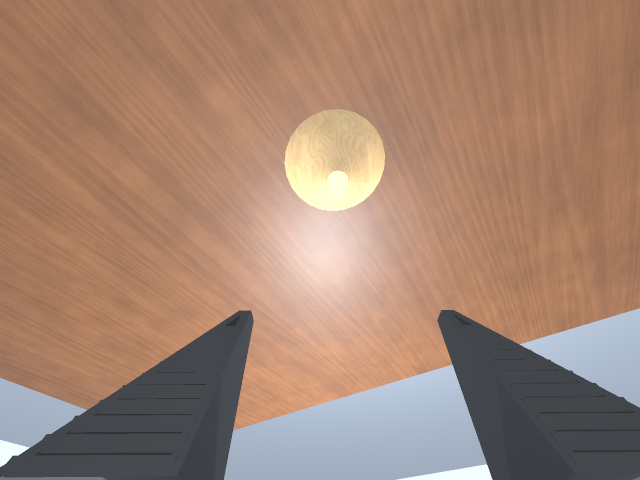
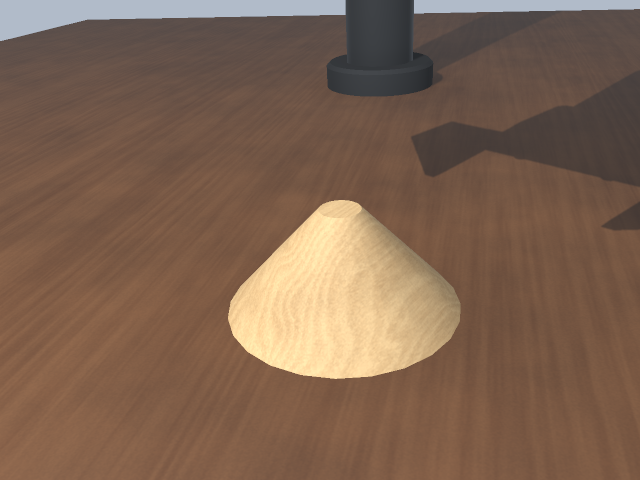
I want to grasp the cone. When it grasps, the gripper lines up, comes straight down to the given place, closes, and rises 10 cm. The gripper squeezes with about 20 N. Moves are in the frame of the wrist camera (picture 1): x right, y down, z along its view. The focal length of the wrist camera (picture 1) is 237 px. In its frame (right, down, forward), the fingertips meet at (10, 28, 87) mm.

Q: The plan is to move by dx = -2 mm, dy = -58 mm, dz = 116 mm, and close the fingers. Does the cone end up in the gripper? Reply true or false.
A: false

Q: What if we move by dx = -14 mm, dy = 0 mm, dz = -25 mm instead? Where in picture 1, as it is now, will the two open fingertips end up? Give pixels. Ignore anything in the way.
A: (172, 346) and (434, 345)

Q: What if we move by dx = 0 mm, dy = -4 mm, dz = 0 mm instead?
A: (252, 306) and (439, 305)
